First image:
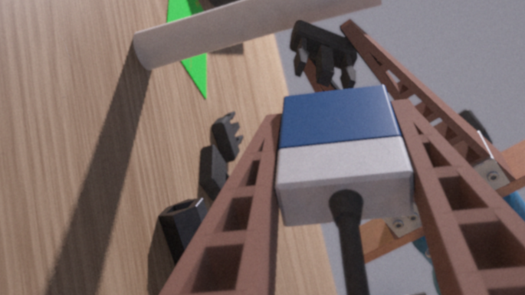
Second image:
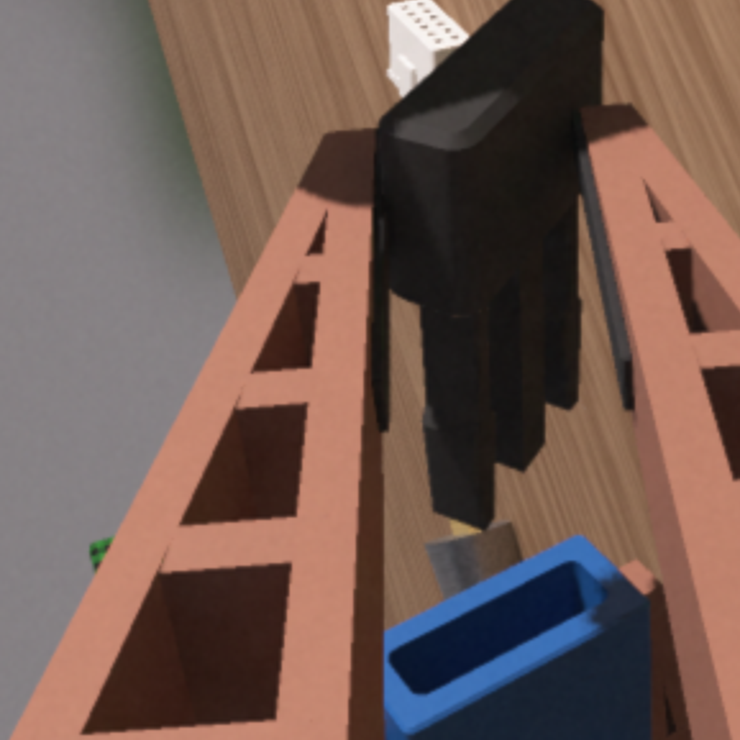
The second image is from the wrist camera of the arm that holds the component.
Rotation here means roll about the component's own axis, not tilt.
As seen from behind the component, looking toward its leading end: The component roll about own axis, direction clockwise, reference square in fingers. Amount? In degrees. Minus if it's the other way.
+31

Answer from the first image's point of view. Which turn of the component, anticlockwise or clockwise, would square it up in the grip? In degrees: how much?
Clockwise, 31 degrees

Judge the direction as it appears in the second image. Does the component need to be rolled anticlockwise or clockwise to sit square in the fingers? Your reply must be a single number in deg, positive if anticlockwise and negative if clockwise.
+31

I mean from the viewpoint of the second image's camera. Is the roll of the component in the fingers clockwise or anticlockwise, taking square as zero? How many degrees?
Clockwise, 31 degrees
